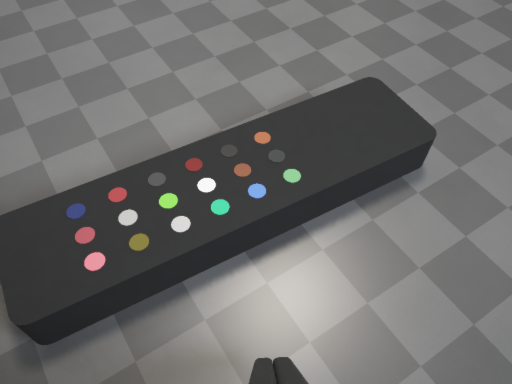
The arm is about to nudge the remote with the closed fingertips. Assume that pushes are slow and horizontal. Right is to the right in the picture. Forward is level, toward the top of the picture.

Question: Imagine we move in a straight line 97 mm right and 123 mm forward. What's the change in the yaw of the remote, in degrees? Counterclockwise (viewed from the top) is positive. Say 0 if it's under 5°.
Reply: 0

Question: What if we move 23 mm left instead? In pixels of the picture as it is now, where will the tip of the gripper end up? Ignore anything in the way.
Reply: [197, 368]

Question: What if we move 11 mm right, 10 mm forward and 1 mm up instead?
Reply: [306, 334]
